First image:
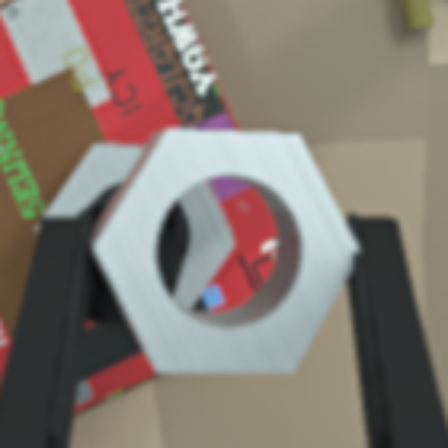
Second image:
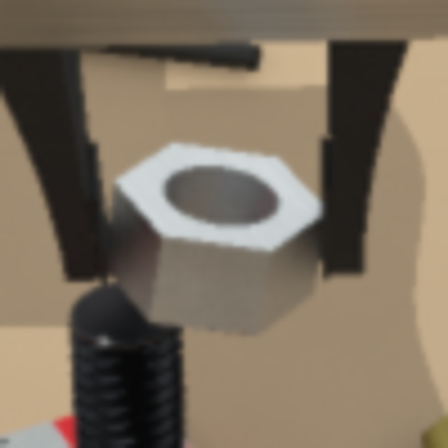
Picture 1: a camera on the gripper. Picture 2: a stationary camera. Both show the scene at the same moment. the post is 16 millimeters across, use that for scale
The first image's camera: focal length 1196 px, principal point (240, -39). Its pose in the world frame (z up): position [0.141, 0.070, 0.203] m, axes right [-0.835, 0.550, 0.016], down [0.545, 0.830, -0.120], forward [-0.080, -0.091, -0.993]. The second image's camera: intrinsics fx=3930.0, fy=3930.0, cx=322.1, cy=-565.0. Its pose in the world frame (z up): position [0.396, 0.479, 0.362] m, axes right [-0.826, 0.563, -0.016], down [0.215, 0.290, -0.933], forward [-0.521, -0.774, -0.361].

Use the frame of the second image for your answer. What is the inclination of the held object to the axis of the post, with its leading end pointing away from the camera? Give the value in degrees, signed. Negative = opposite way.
-2
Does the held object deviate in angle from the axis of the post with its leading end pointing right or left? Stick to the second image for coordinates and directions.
left
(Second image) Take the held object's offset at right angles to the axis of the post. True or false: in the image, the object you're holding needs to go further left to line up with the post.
True
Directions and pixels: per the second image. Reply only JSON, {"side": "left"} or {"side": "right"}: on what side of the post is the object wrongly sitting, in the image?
{"side": "right"}
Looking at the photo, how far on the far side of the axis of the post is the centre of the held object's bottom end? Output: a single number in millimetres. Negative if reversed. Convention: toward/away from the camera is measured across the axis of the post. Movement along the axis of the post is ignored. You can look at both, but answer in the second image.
2.4
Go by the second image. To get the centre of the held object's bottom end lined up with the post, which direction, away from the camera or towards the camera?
towards
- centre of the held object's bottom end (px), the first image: (210, 242)
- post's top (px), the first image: (116, 264)
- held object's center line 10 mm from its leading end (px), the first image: (224, 248)
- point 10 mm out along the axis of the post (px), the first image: (109, 275)
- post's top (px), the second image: (125, 310)
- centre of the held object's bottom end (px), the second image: (207, 281)
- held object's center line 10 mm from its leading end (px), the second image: (217, 218)
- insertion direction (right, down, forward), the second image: [0.02, 0.93, 0.36]
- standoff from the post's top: 2.5 mm
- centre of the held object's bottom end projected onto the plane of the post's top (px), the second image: (208, 297)
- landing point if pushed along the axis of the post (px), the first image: (210, 240)
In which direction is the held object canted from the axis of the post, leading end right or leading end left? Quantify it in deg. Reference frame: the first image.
left, 9°
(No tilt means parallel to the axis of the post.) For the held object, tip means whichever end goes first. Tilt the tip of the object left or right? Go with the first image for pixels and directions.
Right
